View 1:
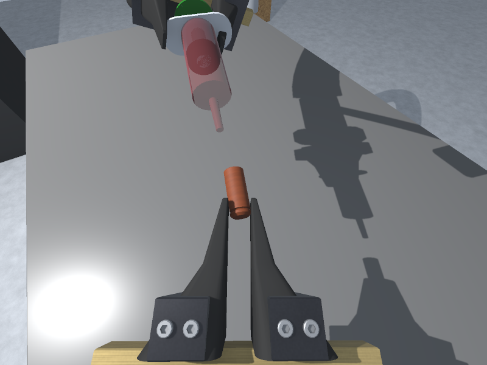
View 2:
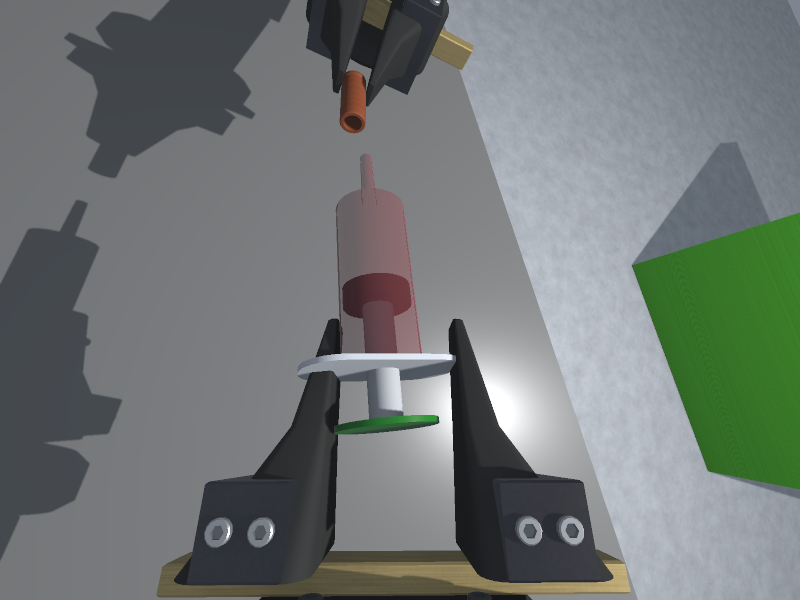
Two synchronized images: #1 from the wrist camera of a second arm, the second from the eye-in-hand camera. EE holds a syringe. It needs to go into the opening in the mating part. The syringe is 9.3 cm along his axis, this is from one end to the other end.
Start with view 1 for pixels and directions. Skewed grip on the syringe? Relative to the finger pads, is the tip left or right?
right
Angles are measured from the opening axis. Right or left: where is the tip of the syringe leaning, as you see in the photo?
right
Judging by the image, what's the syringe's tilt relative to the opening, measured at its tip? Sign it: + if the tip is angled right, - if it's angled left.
3°
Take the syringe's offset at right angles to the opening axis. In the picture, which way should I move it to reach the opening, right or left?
right
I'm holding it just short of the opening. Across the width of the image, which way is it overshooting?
To the left.
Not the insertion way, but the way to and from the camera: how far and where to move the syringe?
6.2 mm farther from the camera
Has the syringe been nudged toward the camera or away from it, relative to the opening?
Toward it
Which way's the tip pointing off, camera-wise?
Away from the camera.
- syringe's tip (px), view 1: (220, 130)
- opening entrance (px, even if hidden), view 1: (233, 170)
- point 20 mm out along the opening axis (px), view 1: (228, 139)
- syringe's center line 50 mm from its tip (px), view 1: (204, 64)
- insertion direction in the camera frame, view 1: [0.17, 0.90, -0.40]
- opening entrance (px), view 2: (352, 123)
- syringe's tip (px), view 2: (365, 157)
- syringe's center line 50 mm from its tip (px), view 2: (375, 281)
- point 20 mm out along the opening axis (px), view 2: (351, 162)
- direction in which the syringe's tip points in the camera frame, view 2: [-0.10, -0.91, 0.40]
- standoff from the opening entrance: 22.3 mm
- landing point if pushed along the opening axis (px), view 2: (366, 113)
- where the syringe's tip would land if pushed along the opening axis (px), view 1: (225, 166)
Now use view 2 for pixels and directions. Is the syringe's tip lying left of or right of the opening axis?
right
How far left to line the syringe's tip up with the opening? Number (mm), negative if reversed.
5.2
